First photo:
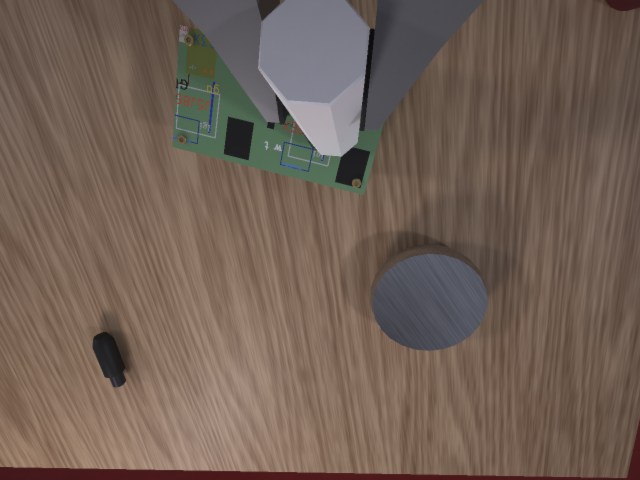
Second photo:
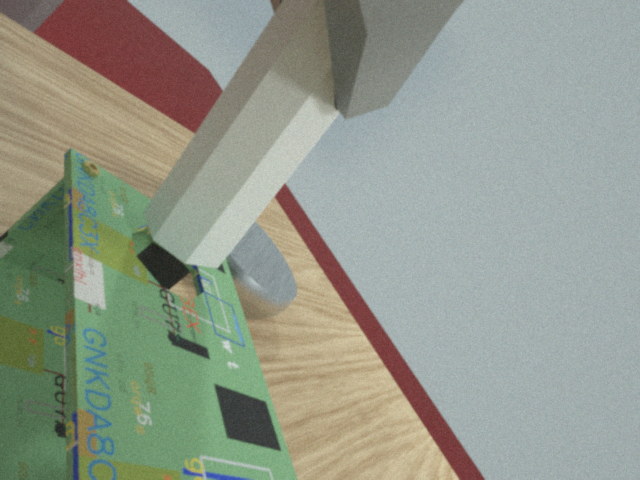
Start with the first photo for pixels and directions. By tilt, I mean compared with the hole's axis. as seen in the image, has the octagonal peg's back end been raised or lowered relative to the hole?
it's been raised.
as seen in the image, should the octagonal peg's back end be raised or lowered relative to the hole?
it should be lowered.
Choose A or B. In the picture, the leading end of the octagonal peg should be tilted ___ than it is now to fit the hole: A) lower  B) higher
B
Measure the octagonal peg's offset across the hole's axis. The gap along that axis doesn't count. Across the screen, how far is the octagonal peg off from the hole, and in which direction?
3.6 mm to the right
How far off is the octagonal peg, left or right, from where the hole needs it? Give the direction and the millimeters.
3.6 mm right
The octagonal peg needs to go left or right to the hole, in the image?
Left
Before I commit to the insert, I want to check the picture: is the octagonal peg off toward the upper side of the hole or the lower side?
It's off toward the lower side in the picture.
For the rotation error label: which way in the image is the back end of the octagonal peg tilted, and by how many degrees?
Right, 2°
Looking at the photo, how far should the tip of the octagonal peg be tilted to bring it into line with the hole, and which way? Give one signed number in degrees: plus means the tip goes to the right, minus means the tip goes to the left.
2°
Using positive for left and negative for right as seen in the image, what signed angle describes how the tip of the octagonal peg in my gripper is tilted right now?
2°
